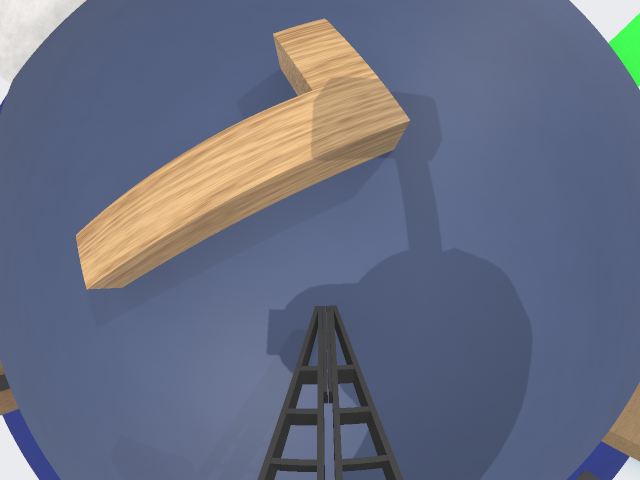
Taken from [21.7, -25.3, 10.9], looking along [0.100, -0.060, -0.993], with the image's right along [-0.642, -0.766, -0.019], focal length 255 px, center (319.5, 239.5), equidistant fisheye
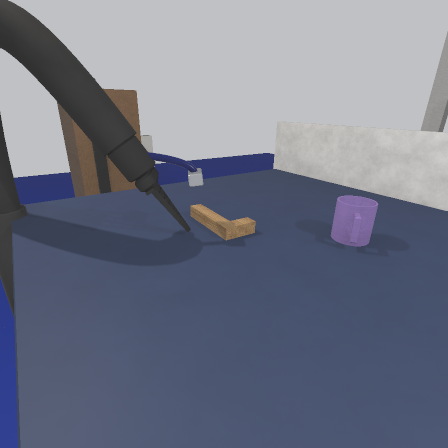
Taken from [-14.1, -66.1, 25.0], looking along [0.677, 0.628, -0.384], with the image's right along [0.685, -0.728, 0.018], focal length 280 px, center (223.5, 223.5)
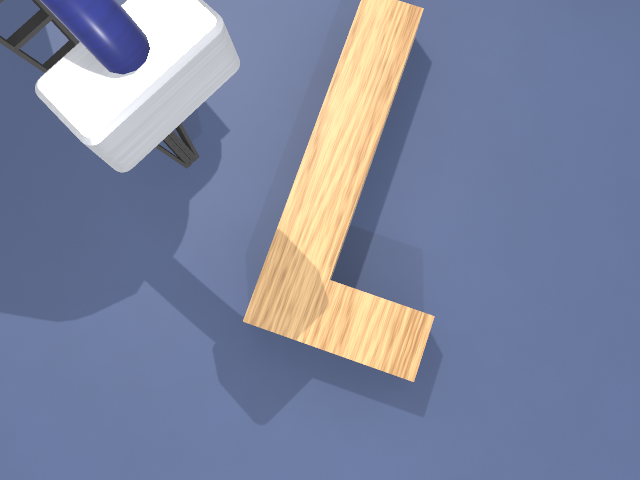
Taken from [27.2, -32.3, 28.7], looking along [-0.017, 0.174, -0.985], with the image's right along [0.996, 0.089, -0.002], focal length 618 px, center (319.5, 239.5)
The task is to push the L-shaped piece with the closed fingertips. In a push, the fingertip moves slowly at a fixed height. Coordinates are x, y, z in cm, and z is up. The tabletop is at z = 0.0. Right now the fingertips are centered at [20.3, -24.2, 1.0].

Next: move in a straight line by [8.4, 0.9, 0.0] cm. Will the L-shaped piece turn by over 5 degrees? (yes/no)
yes

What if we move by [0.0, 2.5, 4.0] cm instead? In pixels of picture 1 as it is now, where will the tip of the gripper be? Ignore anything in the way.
[250, 397]

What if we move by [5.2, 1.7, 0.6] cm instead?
[208, 238]
